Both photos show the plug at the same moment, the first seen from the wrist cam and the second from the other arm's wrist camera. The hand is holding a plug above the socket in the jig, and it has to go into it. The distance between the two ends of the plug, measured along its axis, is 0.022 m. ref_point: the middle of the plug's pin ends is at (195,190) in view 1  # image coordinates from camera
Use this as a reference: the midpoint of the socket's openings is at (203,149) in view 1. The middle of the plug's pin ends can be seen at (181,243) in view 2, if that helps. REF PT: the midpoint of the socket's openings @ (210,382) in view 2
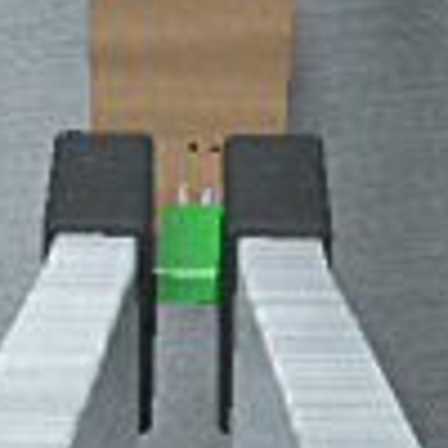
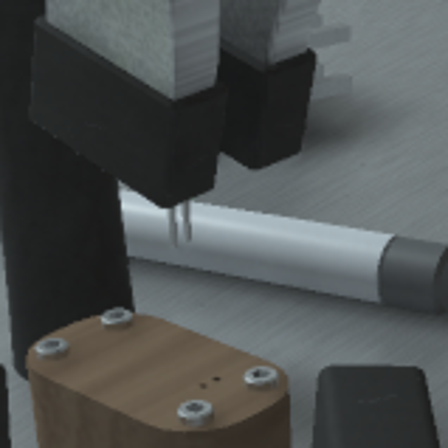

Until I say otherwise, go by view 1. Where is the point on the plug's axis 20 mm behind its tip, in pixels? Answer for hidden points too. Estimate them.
(186,278)
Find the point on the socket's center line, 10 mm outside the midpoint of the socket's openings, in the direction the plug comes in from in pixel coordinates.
(204,179)
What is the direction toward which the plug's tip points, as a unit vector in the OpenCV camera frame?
[0.03, -0.44, 0.90]
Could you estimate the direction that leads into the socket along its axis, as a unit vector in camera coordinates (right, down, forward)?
[-0.02, -0.38, 0.92]
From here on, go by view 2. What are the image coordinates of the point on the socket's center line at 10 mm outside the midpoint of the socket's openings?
(206,317)
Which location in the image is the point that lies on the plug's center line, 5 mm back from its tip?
(178,209)
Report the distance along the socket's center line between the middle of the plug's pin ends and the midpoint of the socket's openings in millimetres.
21 mm
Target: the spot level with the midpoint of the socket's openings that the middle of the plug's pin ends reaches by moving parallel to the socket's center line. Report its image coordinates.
(191,379)
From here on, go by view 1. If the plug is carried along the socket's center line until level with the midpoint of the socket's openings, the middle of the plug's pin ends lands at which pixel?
(195,128)
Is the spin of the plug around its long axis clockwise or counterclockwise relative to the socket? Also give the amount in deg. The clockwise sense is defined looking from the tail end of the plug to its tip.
Can't tell exactly from this view: somewhere between 32.0° clockwise and 5.0° counterclockwise. A closer look or another angle would help.
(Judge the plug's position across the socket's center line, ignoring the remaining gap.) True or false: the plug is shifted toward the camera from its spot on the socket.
True
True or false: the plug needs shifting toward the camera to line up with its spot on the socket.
False
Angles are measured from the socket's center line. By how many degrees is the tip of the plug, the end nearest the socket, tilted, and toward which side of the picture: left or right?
2.5° to the right
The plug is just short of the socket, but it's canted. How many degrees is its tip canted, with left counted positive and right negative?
-2.5°
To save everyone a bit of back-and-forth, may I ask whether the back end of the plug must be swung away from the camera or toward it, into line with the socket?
Toward
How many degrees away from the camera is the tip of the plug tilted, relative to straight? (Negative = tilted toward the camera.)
-3.6°
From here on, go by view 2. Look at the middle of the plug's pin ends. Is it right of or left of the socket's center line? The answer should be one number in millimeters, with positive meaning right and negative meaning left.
-3
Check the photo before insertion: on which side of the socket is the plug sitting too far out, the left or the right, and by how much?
The left, 3 mm
